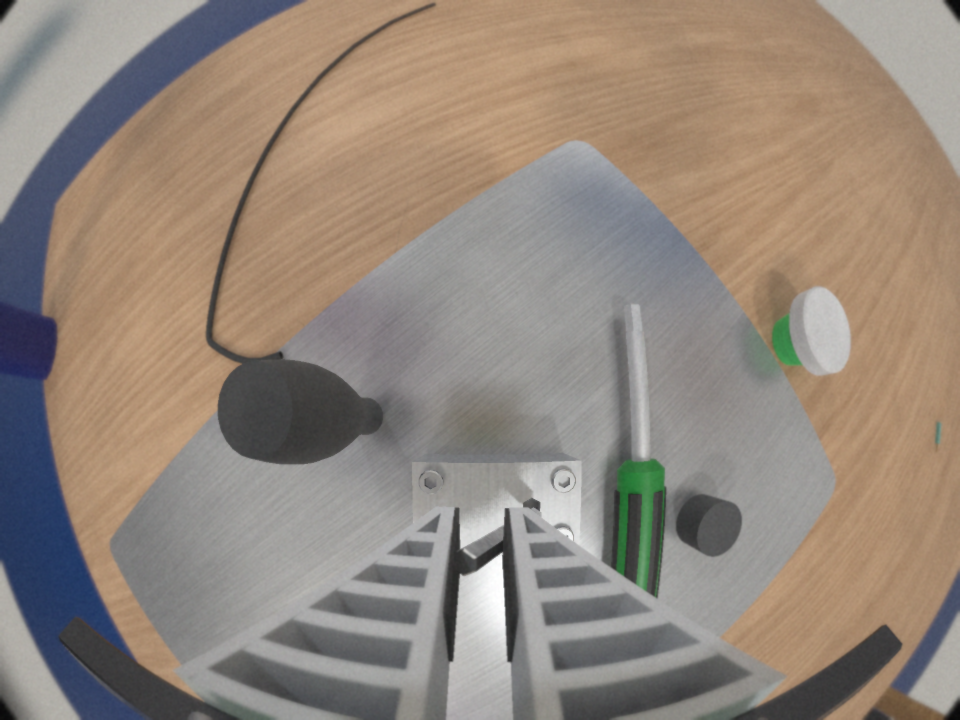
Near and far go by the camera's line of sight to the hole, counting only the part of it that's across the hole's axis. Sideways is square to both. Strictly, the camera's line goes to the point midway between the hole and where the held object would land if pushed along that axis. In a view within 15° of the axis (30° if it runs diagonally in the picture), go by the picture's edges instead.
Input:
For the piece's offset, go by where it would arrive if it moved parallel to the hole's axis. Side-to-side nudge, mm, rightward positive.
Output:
0.7 mm
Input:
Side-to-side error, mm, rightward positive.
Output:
-0.7 mm
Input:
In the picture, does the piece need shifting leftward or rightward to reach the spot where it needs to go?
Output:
It needs shifting rightward.
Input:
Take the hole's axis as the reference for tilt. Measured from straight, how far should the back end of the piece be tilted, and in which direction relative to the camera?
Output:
15°, away from the camera
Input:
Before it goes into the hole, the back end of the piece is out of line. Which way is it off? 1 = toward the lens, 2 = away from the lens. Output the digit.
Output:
1
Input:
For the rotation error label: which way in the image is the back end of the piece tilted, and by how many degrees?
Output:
Left, 19°
